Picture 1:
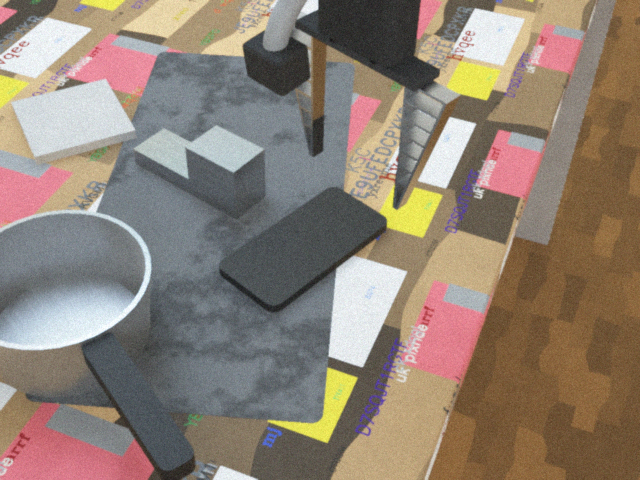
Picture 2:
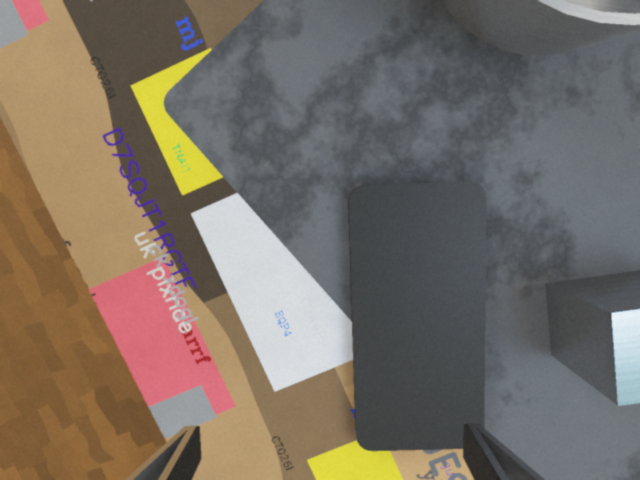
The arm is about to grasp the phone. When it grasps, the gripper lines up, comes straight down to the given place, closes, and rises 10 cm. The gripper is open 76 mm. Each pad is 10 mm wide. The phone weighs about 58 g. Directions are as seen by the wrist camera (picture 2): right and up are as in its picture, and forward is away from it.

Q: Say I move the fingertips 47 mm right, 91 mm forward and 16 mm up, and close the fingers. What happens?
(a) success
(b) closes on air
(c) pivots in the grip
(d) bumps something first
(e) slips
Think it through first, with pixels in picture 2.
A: Open fingertips: (343, 326) and (495, 324)
Their height above the table: 5 mm
Way in: clear.
The fingers overlap it by 3 mm from their tips.
Width at the pads: 64 mm
Once gripped, the pads press on it head-on.
Weight: about 58 g
Center of mass: (417, 319), 3 mm horizontally from the middle of where it's gripped
The pads can hold that.
Answer: a

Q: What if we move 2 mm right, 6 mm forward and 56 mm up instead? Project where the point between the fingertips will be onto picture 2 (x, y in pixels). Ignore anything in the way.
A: (338, 247)

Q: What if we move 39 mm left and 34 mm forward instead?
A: (222, 398)

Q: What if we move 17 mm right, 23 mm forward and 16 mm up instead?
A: (378, 363)
